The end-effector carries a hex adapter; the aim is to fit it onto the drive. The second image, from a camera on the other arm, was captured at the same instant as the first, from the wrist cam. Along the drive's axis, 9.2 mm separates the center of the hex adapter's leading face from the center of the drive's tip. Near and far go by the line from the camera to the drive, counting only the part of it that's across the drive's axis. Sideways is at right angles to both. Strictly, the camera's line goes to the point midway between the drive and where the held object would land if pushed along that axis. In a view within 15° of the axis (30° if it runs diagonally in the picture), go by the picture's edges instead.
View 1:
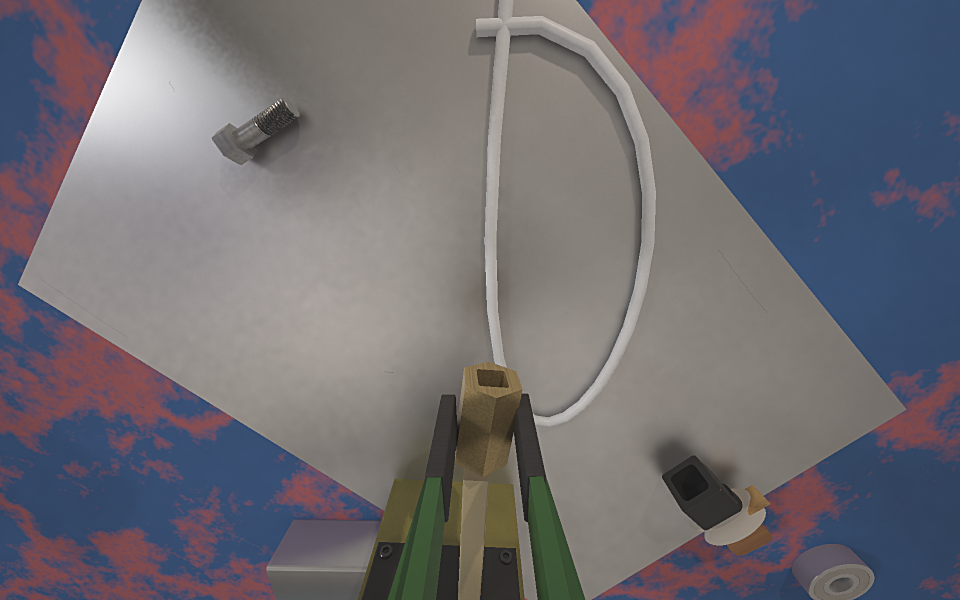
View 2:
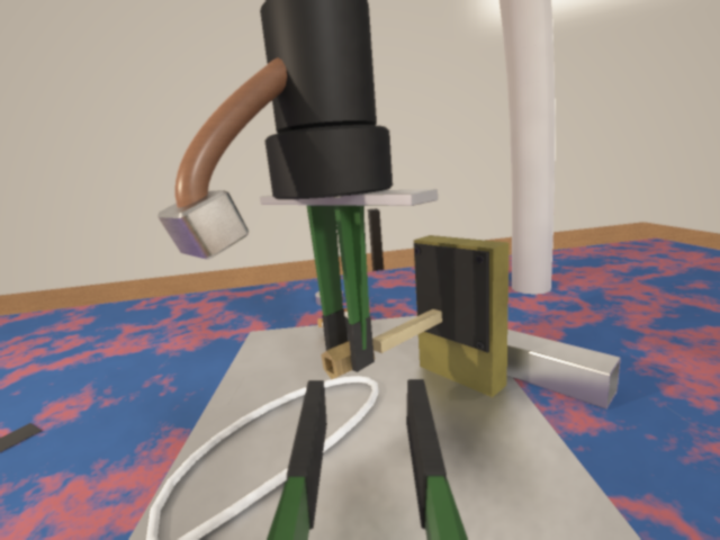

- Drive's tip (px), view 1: (476, 469)
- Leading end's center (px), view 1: (479, 452)
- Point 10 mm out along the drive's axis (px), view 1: (477, 448)
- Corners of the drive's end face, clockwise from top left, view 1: (464, 459), (488, 460), (489, 481), (462, 480)
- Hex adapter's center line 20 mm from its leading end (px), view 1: (487, 407)
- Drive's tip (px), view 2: (376, 345)
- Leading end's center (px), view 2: (366, 349)
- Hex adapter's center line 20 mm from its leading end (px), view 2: (343, 359)
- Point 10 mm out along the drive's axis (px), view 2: (366, 351)
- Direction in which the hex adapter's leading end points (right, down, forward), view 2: [0.80, -0.23, 0.56]
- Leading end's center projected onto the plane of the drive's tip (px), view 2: (375, 344)
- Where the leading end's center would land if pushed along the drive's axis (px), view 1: (478, 472)

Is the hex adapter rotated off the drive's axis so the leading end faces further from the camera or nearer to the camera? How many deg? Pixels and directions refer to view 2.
4° nearer

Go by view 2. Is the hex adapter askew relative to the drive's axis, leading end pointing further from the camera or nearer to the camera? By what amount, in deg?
4° nearer

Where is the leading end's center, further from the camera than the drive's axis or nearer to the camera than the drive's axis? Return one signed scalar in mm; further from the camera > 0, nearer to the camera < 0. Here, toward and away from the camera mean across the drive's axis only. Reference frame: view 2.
0

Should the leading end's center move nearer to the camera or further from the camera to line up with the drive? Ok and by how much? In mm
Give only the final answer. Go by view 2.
0 mm

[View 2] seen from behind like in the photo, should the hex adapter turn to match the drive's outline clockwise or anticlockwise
clockwise

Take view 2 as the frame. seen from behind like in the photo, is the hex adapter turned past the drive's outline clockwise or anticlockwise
anticlockwise

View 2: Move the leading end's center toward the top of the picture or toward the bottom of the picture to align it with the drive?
Down

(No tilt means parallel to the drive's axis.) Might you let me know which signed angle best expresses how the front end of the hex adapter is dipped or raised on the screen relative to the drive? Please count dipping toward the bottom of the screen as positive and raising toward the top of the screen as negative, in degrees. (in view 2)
+2°
